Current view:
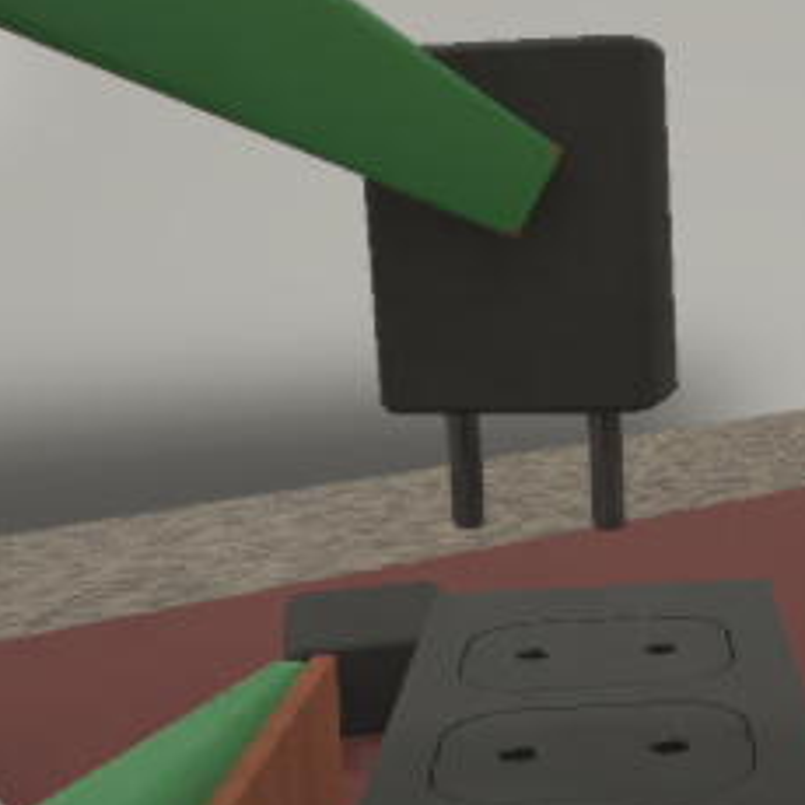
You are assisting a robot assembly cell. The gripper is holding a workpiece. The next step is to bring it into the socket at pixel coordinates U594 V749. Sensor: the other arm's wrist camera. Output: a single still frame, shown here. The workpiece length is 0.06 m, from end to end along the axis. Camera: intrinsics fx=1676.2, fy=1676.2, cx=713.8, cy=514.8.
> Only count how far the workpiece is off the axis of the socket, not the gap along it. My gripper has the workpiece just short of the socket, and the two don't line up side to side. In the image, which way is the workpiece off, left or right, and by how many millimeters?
Left, 5.4 mm
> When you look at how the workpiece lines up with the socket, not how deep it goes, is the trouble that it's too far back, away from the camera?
Yes
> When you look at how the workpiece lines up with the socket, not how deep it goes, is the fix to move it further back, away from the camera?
No
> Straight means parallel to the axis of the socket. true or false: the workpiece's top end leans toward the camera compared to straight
false
